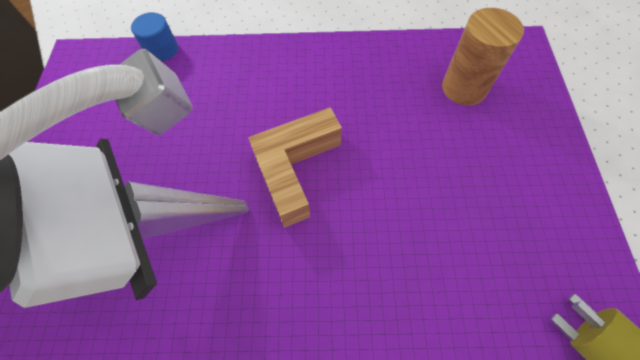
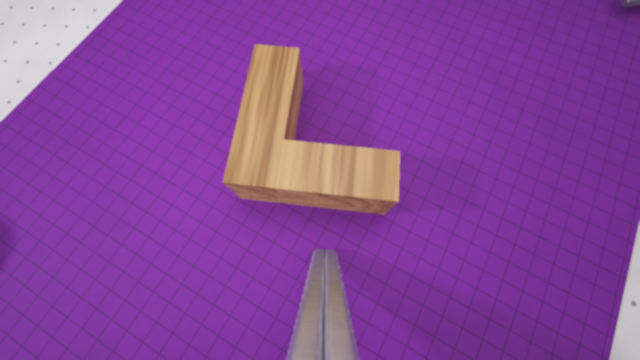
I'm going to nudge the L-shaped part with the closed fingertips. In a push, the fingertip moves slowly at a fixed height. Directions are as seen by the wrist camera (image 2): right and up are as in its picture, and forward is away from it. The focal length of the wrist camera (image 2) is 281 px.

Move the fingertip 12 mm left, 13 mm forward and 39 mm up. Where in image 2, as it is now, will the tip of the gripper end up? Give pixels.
(303, 175)

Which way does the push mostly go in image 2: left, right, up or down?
up

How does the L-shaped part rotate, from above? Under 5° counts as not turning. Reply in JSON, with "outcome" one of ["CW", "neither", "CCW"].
{"outcome": "neither"}
